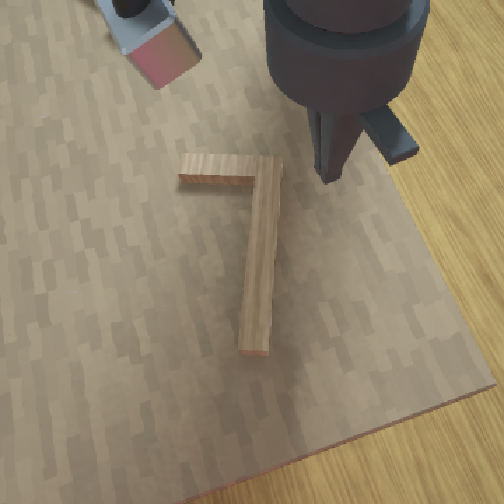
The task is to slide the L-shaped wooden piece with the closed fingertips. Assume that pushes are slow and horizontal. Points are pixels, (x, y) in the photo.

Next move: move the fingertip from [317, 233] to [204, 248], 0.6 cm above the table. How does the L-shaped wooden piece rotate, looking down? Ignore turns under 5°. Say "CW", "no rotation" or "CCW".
CW
